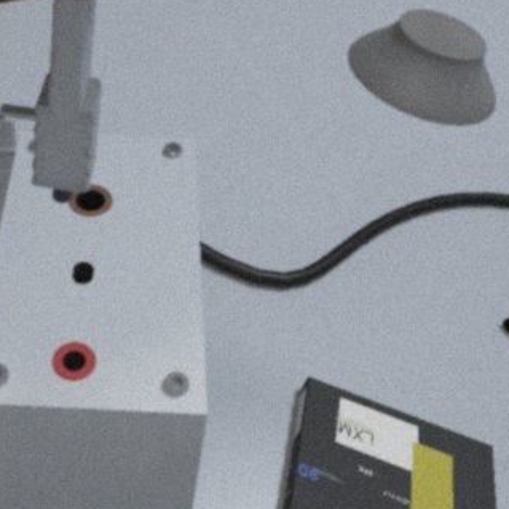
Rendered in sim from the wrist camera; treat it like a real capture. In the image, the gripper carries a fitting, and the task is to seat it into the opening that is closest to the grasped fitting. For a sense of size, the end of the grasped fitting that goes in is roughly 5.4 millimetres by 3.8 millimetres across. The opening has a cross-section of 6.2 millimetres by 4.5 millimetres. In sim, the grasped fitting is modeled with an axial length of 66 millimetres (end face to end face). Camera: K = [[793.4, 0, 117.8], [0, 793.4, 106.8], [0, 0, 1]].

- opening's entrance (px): [83, 272]
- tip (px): [62, 194]
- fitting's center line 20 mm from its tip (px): [68, 108]
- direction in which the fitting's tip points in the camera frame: [-0.09, 0.81, 0.57]
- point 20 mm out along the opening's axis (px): [81, 206]
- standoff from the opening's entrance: 24.9 mm
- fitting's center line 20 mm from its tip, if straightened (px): [59, 112]

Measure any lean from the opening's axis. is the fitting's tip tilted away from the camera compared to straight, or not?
no

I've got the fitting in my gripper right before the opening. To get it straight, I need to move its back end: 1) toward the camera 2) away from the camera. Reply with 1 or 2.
1

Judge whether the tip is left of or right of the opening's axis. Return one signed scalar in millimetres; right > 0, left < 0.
-3.6

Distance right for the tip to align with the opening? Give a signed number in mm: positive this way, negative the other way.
3.6

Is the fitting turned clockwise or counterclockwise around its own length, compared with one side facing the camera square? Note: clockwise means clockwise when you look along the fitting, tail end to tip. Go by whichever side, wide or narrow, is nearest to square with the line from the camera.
clockwise

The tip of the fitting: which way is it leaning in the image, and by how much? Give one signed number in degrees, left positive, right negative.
5°

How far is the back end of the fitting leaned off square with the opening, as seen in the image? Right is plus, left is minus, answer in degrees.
5°

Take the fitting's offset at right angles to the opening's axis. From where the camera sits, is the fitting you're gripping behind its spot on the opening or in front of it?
In front

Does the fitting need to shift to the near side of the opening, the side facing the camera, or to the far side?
far
